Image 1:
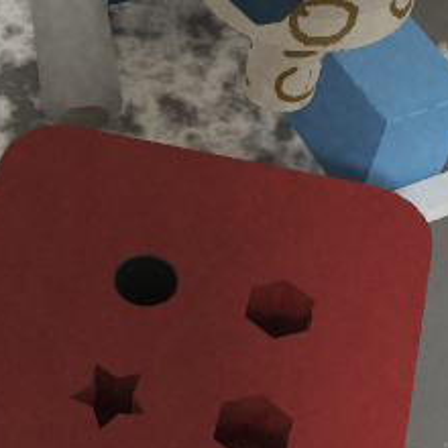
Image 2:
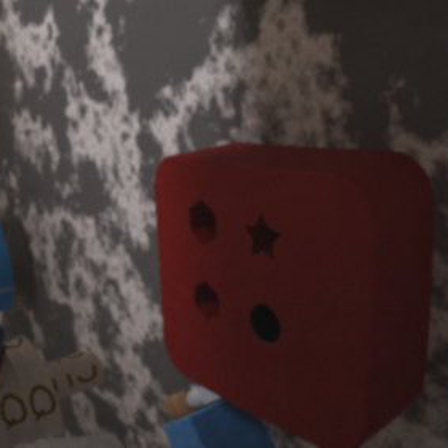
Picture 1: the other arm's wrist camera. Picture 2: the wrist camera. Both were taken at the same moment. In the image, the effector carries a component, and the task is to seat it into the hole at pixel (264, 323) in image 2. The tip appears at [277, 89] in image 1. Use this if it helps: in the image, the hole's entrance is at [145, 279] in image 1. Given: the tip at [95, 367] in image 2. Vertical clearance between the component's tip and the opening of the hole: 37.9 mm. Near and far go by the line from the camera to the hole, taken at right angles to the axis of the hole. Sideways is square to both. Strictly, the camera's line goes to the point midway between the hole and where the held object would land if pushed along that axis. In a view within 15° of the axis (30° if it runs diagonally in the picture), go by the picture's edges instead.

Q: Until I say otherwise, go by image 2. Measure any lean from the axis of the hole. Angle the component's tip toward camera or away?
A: away
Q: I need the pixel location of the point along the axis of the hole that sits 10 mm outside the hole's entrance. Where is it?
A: [232, 338]
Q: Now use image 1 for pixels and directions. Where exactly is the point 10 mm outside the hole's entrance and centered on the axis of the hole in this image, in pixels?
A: [149, 237]
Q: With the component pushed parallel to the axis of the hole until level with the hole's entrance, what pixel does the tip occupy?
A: [235, 282]
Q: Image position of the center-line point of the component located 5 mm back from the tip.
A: [286, 53]
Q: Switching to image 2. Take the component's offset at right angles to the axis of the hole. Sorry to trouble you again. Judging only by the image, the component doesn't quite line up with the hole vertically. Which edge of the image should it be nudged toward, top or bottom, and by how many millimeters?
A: Bottom, 5.1 mm
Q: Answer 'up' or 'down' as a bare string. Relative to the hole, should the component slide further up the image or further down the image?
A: down
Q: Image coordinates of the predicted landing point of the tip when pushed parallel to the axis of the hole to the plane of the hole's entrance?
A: [226, 319]
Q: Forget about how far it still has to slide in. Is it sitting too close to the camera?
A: No
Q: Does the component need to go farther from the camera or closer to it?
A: Closer to the camera, by 13.7 mm.
